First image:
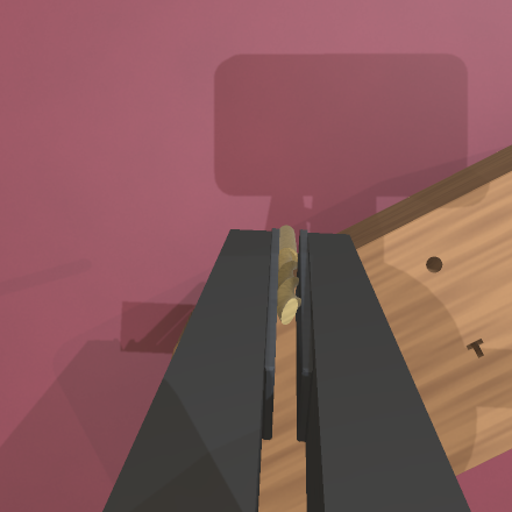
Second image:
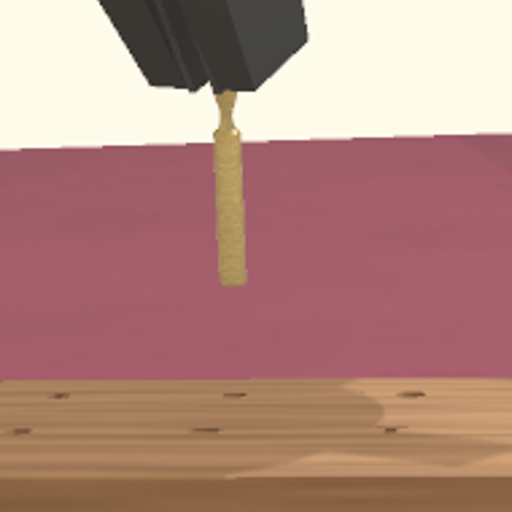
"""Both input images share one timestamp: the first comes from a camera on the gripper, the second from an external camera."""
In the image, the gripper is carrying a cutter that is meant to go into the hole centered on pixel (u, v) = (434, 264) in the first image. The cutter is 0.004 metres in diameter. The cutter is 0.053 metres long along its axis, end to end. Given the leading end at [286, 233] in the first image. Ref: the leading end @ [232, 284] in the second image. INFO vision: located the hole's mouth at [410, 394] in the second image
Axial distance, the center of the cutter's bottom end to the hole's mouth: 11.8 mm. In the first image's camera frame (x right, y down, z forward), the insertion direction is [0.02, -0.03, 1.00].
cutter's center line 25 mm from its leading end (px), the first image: [287, 260]
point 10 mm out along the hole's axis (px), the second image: [409, 325]
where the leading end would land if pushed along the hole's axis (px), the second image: [235, 361]
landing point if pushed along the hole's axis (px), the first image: [285, 224]

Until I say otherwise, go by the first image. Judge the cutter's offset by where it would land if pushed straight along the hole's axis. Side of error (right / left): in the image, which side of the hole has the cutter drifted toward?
Left

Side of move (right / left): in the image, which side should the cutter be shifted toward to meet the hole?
Right
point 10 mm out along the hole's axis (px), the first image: [446, 275]
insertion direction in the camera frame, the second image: [0.01, 0.99, 0.16]

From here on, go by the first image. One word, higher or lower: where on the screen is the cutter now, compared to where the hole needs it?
higher
